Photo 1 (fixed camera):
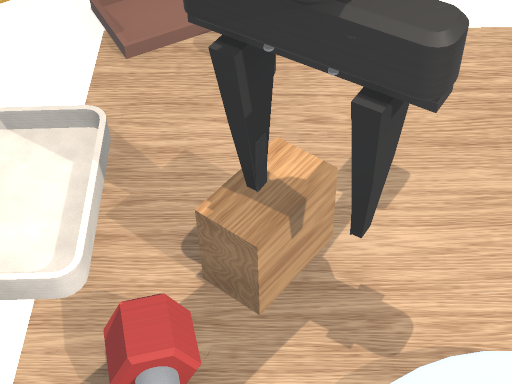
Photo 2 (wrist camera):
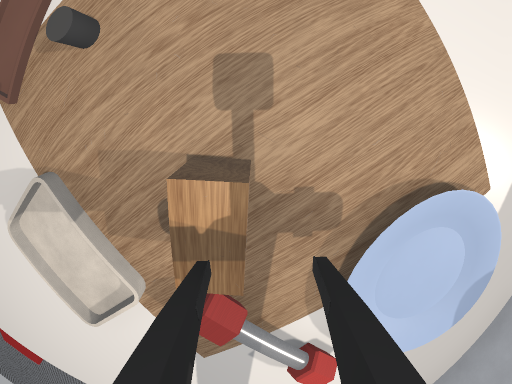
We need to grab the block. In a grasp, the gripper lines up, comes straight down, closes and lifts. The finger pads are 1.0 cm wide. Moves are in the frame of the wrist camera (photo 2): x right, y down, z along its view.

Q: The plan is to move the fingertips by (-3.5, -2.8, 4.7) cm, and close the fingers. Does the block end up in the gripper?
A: Yes.
